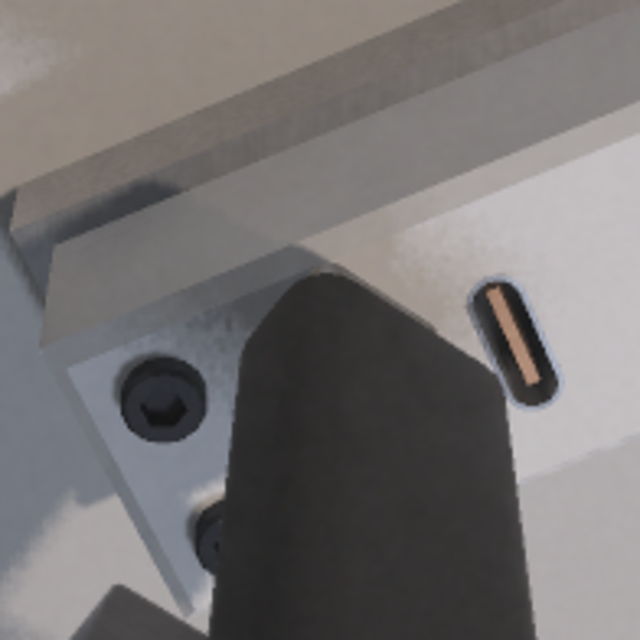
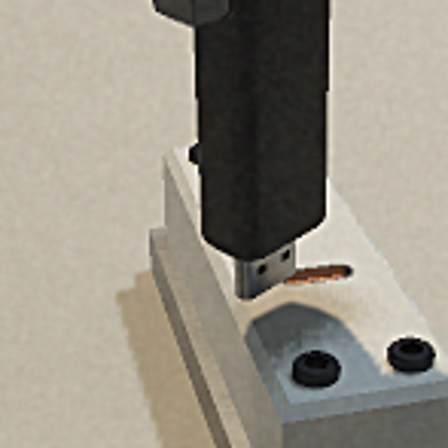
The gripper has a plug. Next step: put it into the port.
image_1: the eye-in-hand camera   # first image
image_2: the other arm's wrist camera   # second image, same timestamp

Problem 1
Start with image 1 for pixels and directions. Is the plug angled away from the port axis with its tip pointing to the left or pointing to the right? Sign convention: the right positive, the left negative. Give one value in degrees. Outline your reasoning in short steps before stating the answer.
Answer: Tip at (372, 309)
20 mm back along its center line: (374, 528)
If it were straight, that would be at (410, 531)
The difference has a component of 34.9 px to the left
At about 22.38 px/mm, that's 34.9 / 22.38 = 1.6 mm
Its tail end leans asin(1.6 / 20) = 5° that way, so its tip points to the right
Final answer: 5
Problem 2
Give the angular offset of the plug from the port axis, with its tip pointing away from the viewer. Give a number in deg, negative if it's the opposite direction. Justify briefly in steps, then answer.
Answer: If it were straight, the plug would be seen about 30° from end-on
It's seen about 29° from end-on
Its tail end leans 30 - 29 = 1° toward the viewer, so its tip points away from the viewer
Final answer: 1
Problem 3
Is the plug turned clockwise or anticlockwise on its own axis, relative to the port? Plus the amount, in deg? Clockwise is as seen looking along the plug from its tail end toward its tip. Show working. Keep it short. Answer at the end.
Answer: Across its tip, its midline runs from (311, 269) to (433, 348)
Matched to the port, that would run from (343, 246) to (401, 370)
So it's rolled about 32° anticlockwise
Final answer: 32 degrees anticlockwise
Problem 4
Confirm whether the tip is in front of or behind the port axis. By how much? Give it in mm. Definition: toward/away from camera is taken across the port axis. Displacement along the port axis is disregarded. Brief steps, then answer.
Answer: Image 1: tip at (372, 309), port at (515, 343)
Image 2: tip at (265, 283), port at (314, 274)
Let g be the gap along the axis, d the offset away from image 1's camera, and s the offset to the right in image 1
s ≈ -7.3 mm
In image 1 it looks -3.9 mm out along the axis: 0.52 g + 0.85 d + 0.05 s = -3.9
In image 2 it looks -1.1 mm out along the axis: 0.87 g + 0.06 d + 0.5 s = -1.1
Solving: g = 3.4 mm, d = -6.2 mm
Final answer: 6.2 mm in front
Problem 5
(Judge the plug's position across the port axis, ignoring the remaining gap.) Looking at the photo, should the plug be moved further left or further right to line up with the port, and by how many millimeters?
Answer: Further right, 7.3 mm
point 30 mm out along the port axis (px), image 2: (322, 23)
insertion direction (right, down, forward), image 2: [-0.07, 0.87, 0.48]
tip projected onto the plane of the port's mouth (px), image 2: (265, 310)
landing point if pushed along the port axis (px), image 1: (367, 280)
